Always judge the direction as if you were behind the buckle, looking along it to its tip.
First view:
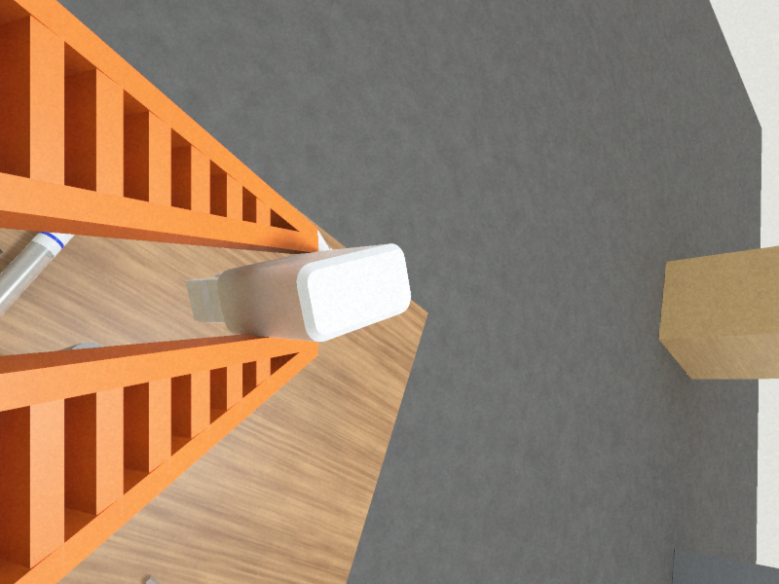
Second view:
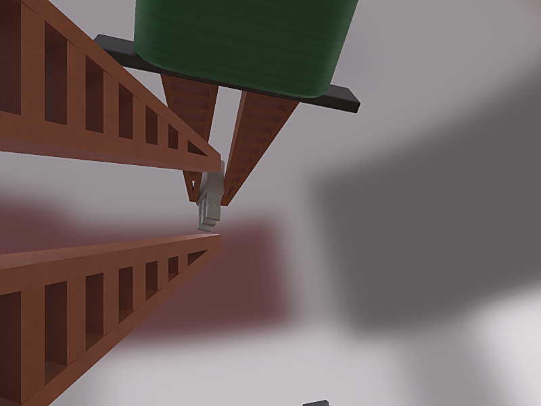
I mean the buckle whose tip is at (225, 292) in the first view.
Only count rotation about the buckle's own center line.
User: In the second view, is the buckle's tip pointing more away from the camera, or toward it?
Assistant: toward
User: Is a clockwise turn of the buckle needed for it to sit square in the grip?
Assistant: yes
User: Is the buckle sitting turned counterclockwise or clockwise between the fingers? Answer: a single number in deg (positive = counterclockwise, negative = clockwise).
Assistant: 13
